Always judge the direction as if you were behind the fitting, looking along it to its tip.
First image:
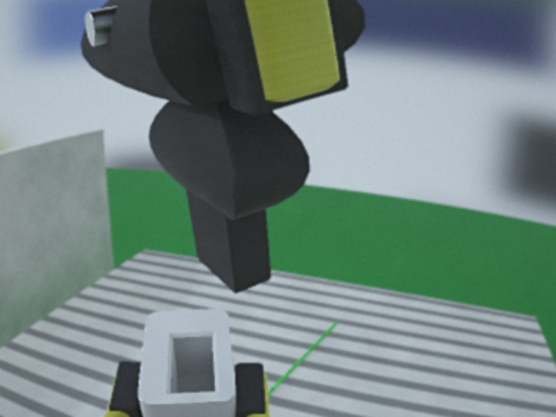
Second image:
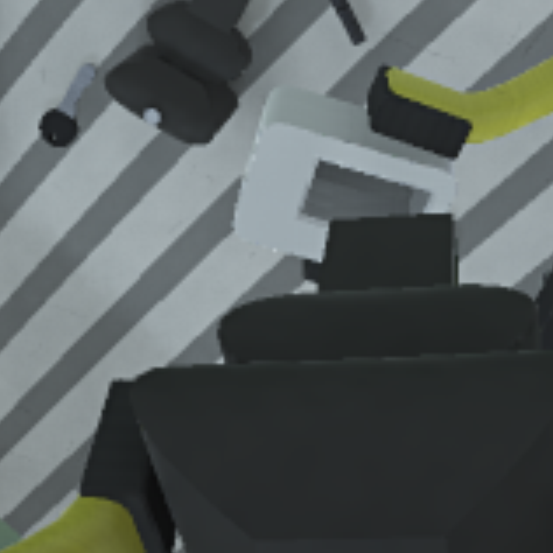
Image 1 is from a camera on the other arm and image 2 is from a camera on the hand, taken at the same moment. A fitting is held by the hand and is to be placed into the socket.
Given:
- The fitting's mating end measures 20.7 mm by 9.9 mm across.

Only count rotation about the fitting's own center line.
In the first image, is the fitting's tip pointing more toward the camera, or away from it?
Away

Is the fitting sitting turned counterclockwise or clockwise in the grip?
Counterclockwise
